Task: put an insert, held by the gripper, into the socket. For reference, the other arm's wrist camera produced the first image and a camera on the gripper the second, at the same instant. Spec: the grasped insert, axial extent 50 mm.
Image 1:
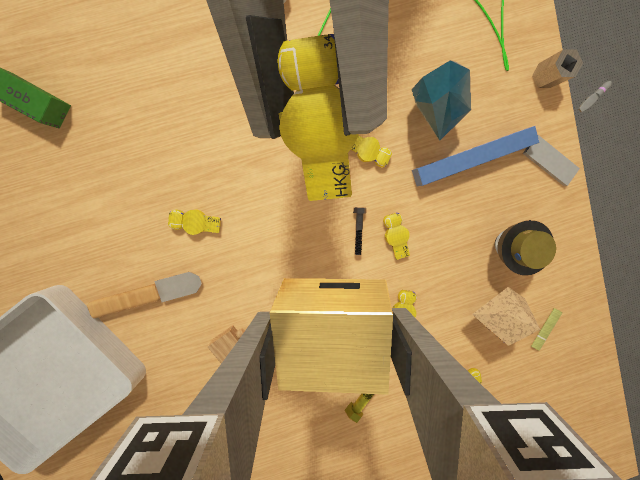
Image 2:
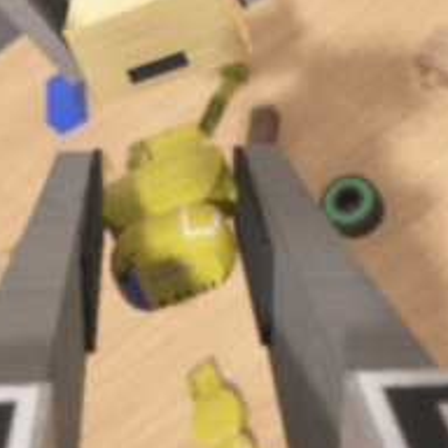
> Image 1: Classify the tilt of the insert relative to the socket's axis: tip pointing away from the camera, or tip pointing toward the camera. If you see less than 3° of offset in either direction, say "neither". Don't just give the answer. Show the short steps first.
If it were straight, the insert would be seen about 76° from end-on
It's seen about 69° from end-on
Its back end leans 76 - 69 = 7° toward the camera, so its tip points away from the camera
So: Away
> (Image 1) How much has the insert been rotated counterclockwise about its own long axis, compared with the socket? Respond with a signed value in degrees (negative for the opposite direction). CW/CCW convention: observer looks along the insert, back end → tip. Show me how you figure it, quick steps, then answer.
Across its tip, its midline runs from (309, 199) to (350, 195)
Matched to the socket, that would run from (309, 199) to (350, 195)
So it's rolled about 0°
So: 0
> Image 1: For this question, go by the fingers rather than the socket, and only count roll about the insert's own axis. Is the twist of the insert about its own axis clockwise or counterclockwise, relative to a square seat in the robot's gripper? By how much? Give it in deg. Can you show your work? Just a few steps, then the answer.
Across its tip, its midline runs from (309, 199) to (350, 195)
Square in the fingers, that would run from (312, 196) to (349, 197)
So it's rolled about 21° counterclockwise
So: Counterclockwise, 21°
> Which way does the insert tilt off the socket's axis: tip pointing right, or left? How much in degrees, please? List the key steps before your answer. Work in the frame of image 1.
Tip at (330, 197)
30 mm back along its center line: (318, 110)
If it were straight, that would be at (328, 108)
The difference has a component of 9.1 px left
At about 3.06 px/mm, that's 9.1 / 3.06 = 3.0 mm
Its back end leans asin(3.0 / 30) = 6° that way, so its tip points right
So: Right, 6°
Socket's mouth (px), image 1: (339, 285)
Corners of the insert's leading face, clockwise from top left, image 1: (310, 197), (350, 193), (350, 196), (309, 201)
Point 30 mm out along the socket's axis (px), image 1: (338, 217)
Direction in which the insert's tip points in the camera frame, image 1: [0.13, 0.88, 0.47]
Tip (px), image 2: (163, 139)
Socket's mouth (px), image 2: (157, 67)
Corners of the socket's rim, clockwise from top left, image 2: (125, 70), (183, 50), (190, 65), (132, 85)
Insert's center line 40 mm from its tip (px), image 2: (172, 243)
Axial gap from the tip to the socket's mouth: 38.3 mm
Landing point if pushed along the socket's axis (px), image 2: (165, 58)
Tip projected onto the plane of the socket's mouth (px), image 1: (332, 287)
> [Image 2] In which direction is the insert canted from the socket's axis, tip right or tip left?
Left
